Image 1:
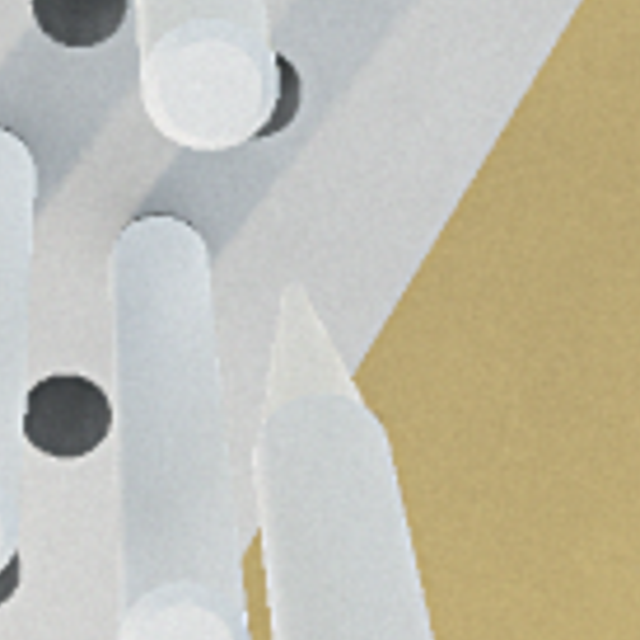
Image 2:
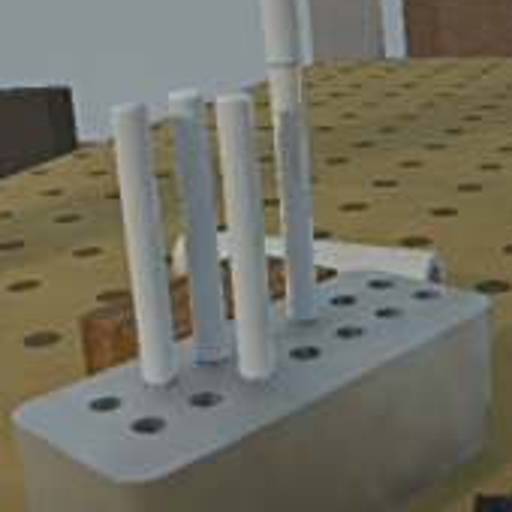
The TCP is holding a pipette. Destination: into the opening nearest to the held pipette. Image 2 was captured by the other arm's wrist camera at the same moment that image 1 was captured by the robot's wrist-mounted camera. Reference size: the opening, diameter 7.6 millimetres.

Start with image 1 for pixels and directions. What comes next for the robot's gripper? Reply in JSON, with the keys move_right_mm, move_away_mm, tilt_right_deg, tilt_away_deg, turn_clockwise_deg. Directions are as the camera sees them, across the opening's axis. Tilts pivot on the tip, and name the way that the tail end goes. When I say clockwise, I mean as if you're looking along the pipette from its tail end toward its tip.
{"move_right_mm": -0.2, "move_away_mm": 0.0, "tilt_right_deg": 0, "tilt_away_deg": 2, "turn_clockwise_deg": 0}
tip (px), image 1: (293, 293)
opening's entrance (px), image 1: (254, 92)
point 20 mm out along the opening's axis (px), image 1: (269, 179)
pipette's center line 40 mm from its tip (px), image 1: (338, 557)
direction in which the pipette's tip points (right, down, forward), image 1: [0.02, -0.26, 0.97]
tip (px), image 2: (294, 181)
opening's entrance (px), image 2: (305, 353)
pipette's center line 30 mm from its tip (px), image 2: (283, 47)
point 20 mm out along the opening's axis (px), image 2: (300, 273)
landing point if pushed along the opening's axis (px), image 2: (306, 353)
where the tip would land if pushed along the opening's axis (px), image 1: (257, 92)
